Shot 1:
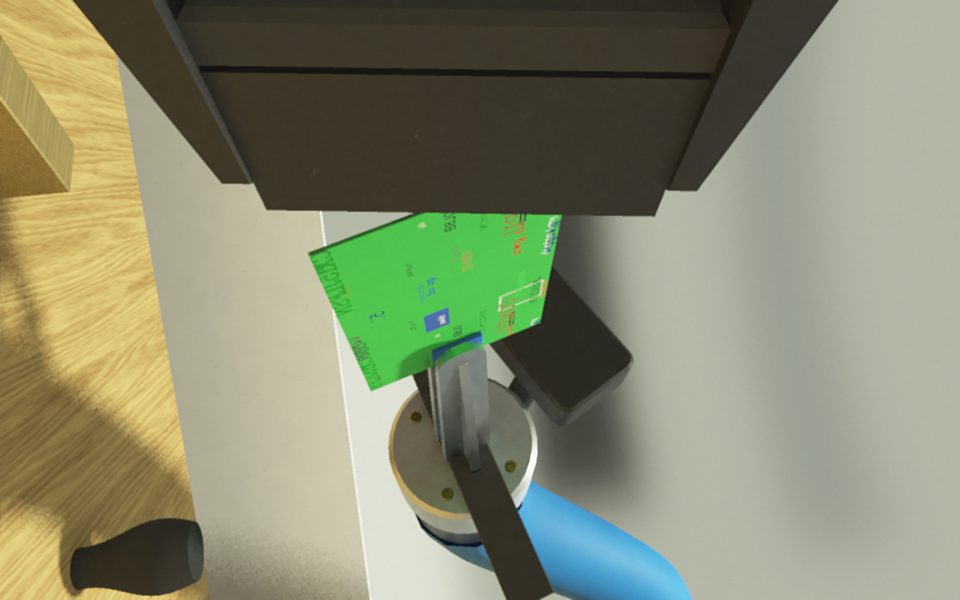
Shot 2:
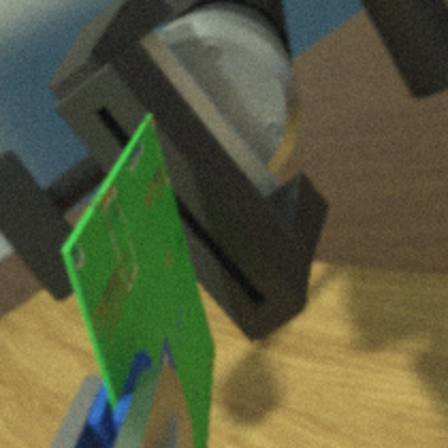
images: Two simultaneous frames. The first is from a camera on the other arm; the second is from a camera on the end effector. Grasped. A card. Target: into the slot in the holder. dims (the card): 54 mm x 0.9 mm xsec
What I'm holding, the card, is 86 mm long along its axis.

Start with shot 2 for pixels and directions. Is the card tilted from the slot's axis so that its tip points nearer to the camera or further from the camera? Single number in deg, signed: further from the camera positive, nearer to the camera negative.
1
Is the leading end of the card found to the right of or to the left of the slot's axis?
right
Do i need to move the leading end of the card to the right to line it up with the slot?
no
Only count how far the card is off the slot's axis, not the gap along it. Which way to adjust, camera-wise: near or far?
Near.
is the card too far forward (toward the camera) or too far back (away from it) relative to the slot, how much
too far back, 3 mm
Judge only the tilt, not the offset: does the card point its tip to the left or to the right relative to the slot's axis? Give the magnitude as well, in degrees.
1° left
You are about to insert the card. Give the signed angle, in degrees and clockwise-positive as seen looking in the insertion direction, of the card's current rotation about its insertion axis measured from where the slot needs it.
+25°
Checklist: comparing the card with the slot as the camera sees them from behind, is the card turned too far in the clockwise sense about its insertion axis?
Yes
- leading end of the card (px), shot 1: (444, 203)
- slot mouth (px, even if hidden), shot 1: (461, 177)
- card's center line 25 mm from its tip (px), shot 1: (448, 262)
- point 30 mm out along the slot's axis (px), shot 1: (464, 256)
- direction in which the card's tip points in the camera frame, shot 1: [0.00, -0.40, -0.91]
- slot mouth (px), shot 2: (181, 210)
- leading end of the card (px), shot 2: (182, 235)
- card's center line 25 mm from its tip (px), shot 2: (172, 277)
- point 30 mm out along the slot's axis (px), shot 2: (166, 258)
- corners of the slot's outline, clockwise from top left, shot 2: (96, 113), (104, 107), (265, 300), (256, 306)
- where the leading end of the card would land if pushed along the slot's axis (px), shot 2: (184, 226)
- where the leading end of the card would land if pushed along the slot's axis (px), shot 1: (442, 185)
